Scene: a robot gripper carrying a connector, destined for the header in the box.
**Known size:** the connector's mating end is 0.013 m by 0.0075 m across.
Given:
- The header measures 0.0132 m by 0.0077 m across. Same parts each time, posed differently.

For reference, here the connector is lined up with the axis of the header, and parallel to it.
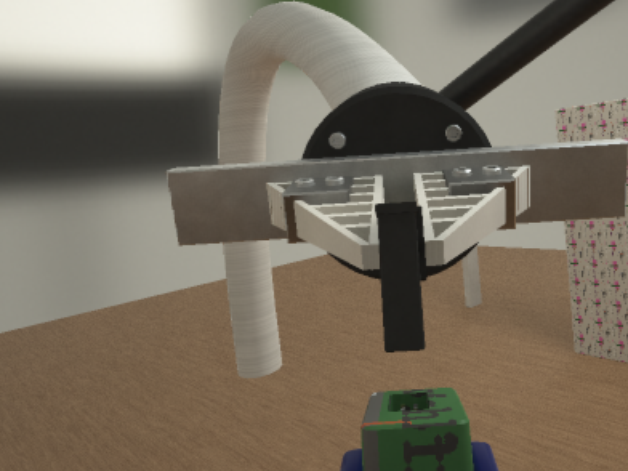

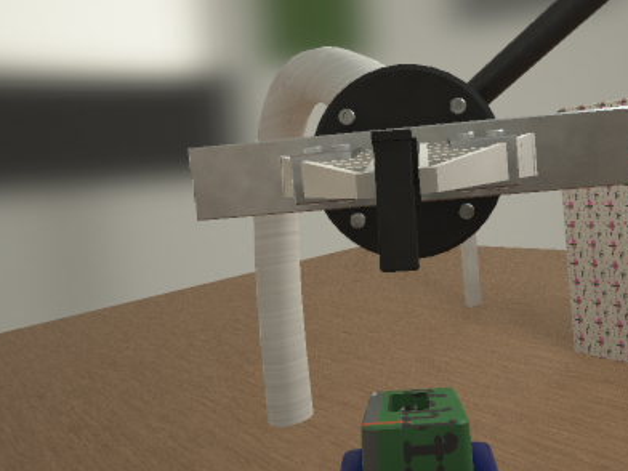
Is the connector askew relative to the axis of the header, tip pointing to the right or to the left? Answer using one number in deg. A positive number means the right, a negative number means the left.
0.0
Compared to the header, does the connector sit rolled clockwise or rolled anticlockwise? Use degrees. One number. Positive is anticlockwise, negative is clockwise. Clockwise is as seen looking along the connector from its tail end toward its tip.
0.0
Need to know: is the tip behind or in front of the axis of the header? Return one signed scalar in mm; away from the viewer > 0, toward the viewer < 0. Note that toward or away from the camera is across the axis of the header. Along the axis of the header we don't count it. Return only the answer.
0.0
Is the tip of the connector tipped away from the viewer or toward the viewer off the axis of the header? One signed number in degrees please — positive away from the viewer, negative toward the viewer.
-0.1

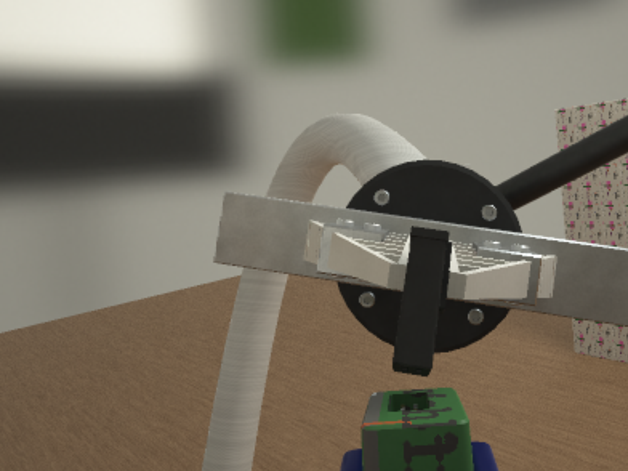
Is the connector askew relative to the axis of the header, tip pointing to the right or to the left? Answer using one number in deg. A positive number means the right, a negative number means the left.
-12.2
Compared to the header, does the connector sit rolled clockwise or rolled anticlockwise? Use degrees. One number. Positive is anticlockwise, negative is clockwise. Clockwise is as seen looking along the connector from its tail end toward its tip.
0.0
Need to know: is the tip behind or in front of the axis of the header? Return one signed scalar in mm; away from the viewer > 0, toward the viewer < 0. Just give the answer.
+1.7
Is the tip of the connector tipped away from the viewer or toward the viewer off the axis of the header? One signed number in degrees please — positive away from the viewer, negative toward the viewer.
-16.5

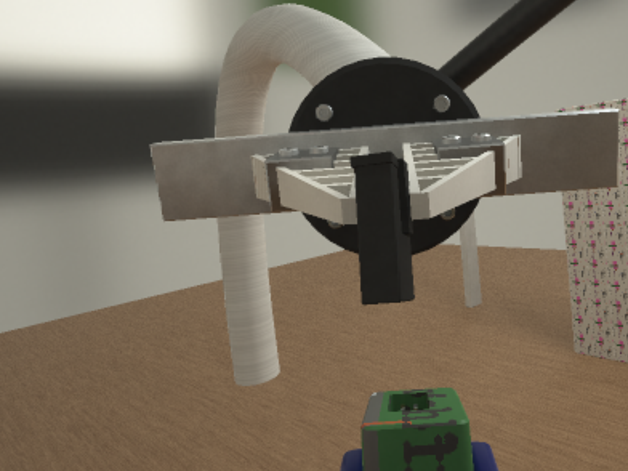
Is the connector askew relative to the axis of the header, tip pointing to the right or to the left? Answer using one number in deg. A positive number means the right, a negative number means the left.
+0.6
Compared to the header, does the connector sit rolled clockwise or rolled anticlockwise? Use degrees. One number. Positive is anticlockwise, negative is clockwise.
-11.8
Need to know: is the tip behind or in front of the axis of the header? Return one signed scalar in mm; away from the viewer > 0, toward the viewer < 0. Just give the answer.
-4.8
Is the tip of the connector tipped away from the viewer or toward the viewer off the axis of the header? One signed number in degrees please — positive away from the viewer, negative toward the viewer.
-1.5

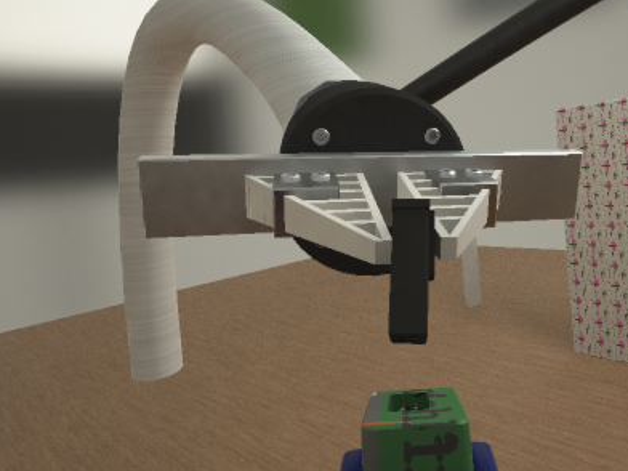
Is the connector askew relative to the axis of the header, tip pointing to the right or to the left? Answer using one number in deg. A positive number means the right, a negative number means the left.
-5.3
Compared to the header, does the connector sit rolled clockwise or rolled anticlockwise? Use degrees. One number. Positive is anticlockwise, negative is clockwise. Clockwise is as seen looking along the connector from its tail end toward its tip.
-0.6
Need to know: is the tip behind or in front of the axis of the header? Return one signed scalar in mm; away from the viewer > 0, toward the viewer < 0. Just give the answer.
+1.3
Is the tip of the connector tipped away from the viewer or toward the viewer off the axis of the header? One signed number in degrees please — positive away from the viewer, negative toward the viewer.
-14.4

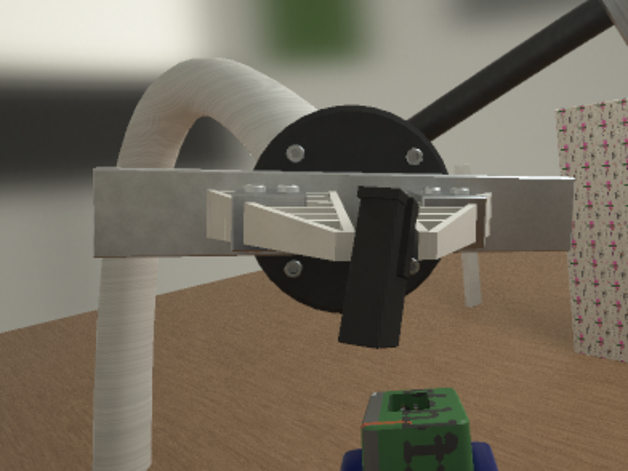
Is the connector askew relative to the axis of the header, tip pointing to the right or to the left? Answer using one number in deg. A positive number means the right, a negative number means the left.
-11.4
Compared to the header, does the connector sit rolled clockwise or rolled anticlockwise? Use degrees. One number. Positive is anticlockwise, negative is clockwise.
-15.4
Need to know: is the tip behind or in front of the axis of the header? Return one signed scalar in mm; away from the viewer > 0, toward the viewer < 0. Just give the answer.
-8.1
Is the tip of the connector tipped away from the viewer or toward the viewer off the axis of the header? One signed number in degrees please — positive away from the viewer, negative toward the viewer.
-3.4

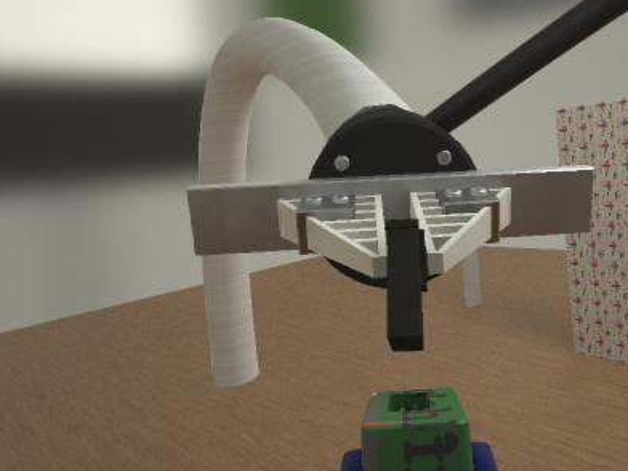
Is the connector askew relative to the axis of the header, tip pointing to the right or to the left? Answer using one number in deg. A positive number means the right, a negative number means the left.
-2.3
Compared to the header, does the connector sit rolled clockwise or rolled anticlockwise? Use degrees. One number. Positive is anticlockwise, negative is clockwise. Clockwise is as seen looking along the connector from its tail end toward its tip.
-2.5
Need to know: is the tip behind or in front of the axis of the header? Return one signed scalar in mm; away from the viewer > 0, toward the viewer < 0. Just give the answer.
+12.6
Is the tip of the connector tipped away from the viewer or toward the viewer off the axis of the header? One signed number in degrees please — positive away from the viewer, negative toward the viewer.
-20.9

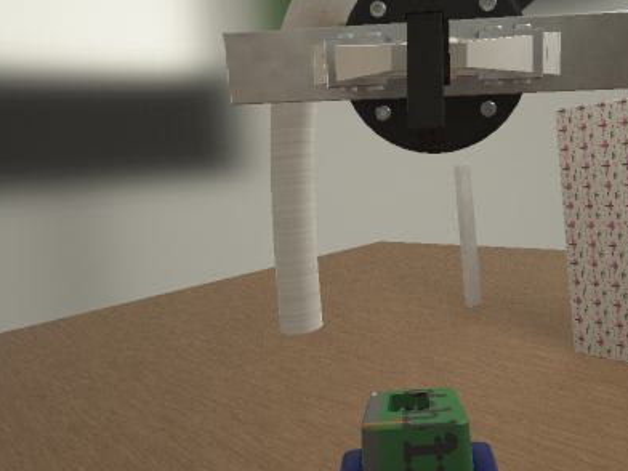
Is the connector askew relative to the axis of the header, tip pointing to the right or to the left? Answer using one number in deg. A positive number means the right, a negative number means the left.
-3.5
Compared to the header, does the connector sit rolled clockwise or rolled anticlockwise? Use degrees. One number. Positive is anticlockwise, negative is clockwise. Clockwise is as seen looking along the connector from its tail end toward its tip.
-5.0
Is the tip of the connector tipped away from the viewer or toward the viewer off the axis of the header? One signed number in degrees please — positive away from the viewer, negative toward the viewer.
-0.3
